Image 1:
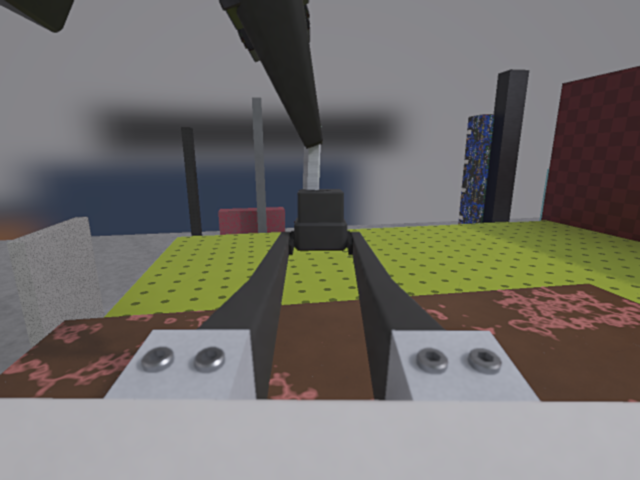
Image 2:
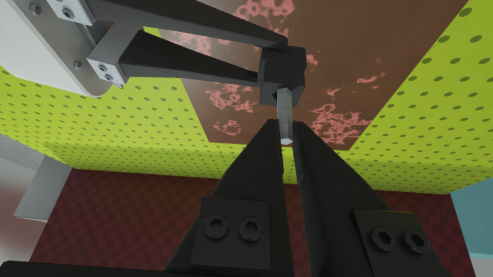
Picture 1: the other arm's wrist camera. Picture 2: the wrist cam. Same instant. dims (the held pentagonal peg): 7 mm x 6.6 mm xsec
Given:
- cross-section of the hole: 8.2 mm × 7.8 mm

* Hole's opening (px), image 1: (320, 190)
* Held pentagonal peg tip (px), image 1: (311, 189)
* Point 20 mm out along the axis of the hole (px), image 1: (320, 141)
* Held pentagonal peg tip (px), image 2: (283, 92)
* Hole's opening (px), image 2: (280, 95)
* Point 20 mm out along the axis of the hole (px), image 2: (281, 131)
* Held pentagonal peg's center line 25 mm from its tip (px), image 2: (284, 139)
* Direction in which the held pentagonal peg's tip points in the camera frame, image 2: [0.05, -0.91, 0.42]
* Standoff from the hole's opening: 0.6 mm
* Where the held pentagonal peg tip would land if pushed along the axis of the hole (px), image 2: (283, 91)
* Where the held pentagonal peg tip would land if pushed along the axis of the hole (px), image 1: (311, 190)
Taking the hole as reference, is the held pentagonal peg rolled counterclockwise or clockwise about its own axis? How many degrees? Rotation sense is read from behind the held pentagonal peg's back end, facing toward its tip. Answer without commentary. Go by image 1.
Clockwise, 26°
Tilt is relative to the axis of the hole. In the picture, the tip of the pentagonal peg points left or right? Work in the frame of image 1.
left
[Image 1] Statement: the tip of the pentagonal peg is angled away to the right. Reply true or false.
false
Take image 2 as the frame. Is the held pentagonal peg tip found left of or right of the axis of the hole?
Right
